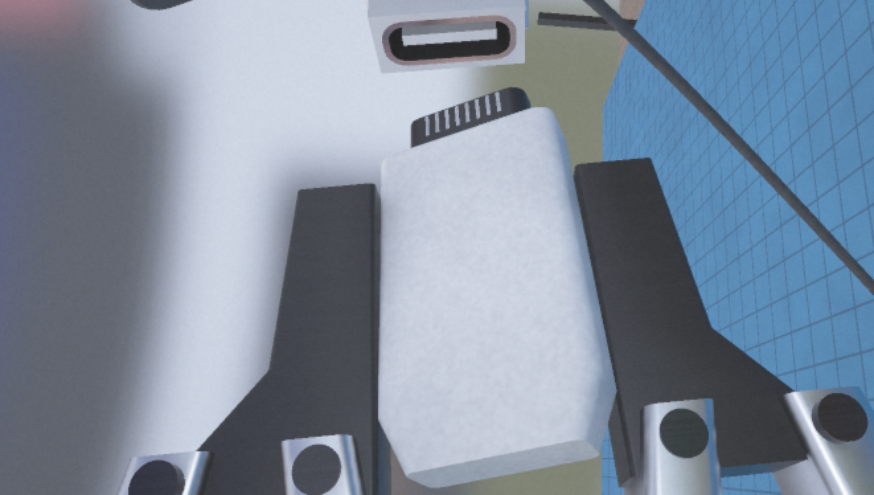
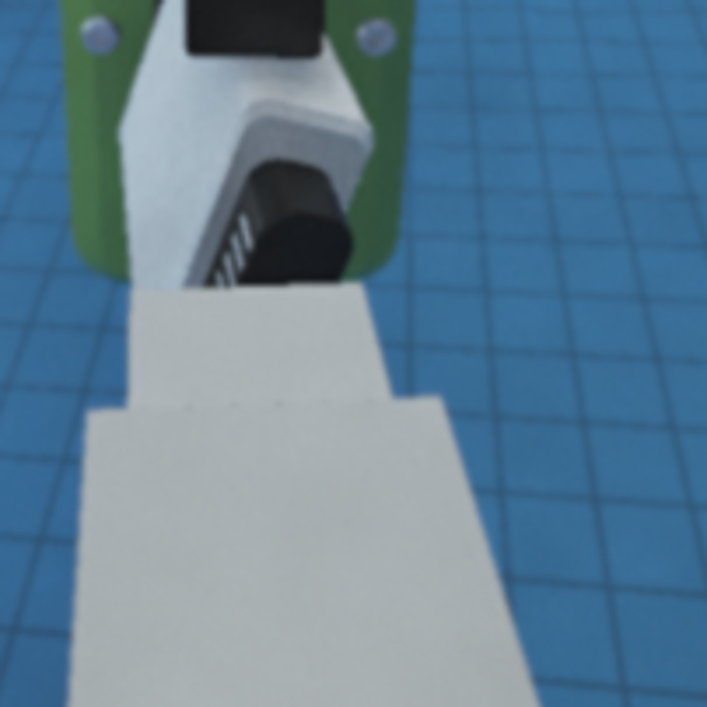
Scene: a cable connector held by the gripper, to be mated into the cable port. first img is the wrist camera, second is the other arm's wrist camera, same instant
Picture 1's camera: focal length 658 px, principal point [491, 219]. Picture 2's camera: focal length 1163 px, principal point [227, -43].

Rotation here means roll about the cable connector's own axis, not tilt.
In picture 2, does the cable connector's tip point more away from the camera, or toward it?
toward

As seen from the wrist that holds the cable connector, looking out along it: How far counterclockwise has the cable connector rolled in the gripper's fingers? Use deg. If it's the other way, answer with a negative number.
19
